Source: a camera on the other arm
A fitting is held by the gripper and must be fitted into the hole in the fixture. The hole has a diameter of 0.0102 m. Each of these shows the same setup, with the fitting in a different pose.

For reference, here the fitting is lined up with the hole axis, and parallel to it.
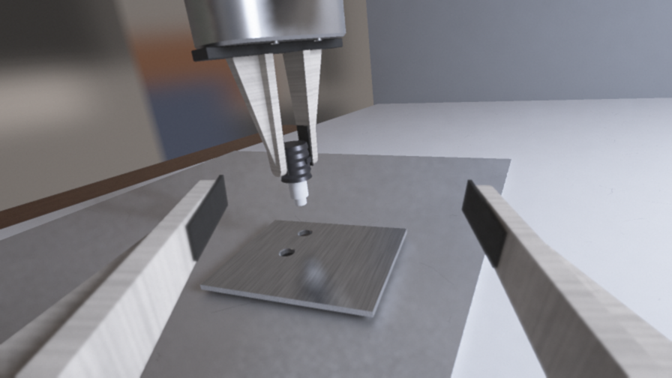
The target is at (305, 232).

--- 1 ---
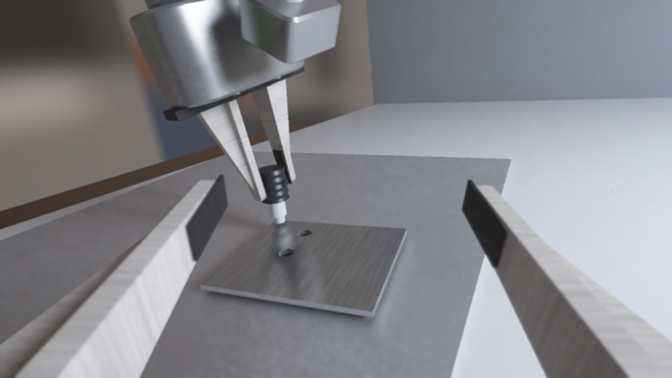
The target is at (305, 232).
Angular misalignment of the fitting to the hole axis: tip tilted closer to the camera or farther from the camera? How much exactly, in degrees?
0°
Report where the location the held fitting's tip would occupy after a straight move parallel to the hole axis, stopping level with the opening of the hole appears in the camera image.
(280, 223)

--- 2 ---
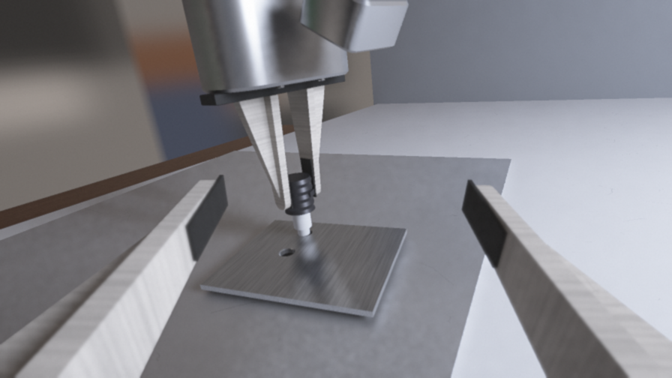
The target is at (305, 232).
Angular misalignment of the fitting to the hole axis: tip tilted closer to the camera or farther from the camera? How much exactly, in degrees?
0°
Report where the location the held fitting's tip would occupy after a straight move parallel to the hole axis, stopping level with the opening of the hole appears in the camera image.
(304, 233)

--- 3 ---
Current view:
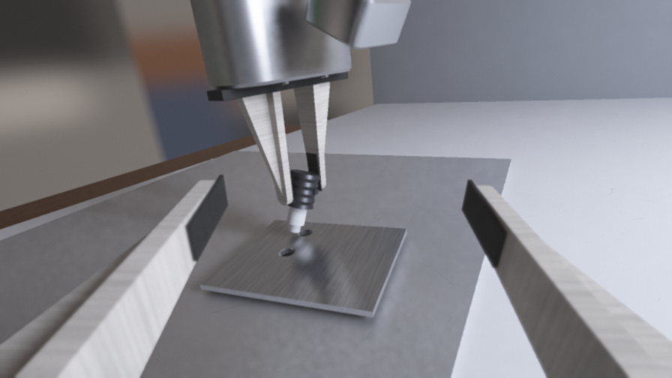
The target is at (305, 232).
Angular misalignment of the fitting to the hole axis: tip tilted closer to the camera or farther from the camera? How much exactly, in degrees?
8° closer
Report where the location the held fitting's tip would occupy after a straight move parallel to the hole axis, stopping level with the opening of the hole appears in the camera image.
(294, 235)
